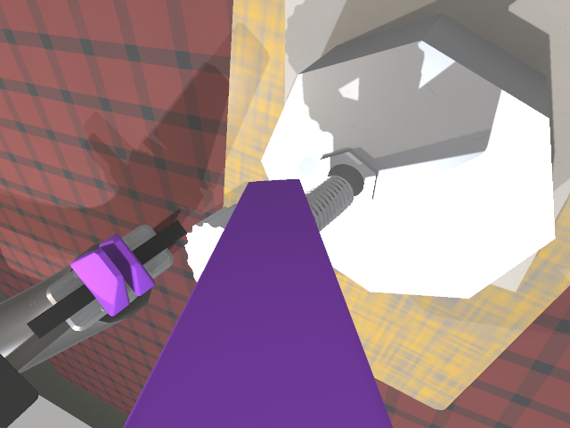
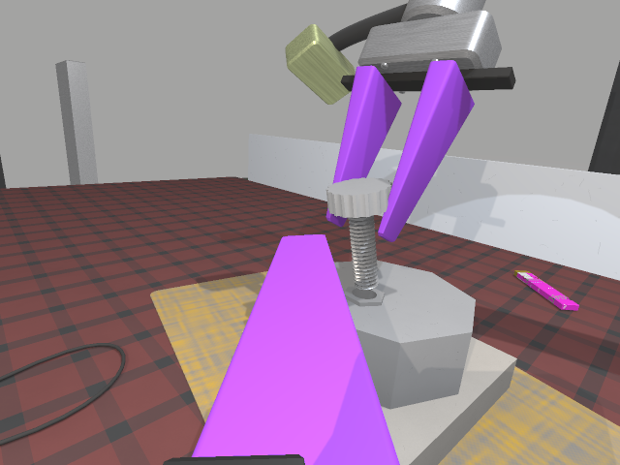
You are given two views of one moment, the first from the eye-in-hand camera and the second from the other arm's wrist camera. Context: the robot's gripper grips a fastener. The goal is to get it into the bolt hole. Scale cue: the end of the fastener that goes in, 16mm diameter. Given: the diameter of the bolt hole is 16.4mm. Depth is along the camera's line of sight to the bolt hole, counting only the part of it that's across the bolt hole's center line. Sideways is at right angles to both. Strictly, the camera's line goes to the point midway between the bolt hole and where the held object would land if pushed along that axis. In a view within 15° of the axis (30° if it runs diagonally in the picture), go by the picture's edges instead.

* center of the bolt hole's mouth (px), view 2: [364, 293]

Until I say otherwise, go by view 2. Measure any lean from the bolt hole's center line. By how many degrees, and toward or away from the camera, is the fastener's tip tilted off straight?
7 degrees, away from the camera.

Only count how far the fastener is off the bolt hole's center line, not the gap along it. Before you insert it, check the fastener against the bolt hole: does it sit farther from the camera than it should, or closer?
Closer

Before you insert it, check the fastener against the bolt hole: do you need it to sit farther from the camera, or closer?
Farther
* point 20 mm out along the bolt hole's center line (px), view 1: [328, 206]
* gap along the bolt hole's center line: 7.1 mm
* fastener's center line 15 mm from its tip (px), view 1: [318, 207]
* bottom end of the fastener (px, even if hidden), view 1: [338, 191]
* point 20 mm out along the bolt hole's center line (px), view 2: [367, 265]
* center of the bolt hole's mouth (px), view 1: [345, 181]
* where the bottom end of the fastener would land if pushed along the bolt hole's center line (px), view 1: [343, 183]
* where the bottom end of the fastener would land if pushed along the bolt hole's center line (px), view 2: [365, 294]

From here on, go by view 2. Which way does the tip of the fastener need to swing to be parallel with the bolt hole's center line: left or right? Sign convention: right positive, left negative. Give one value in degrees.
-10

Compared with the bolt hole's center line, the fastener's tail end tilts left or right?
left
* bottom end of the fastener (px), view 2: [366, 284]
